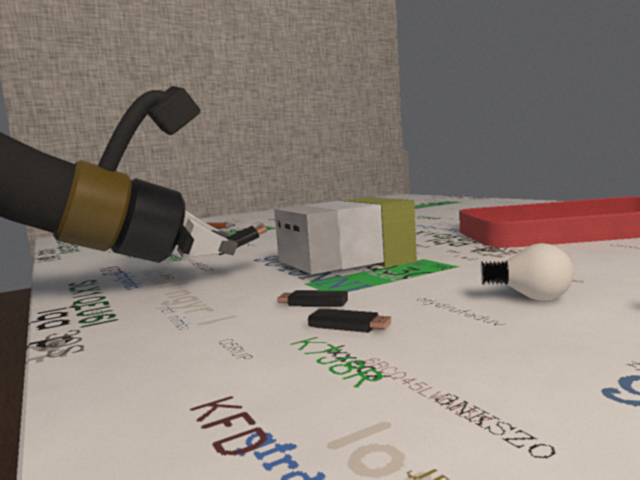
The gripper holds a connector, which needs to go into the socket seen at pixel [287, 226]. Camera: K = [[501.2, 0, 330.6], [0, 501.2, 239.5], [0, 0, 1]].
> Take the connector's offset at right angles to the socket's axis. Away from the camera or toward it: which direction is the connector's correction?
Toward the camera.

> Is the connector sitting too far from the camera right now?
Yes

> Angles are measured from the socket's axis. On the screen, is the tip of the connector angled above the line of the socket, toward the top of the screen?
Yes

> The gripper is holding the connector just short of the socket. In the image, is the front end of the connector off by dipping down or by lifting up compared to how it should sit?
up

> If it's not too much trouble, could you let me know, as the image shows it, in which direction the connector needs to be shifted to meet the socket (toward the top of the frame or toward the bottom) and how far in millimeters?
Toward the bottom of the frame, 2.1 mm

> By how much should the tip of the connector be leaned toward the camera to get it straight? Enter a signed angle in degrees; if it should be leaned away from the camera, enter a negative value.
-9.4°
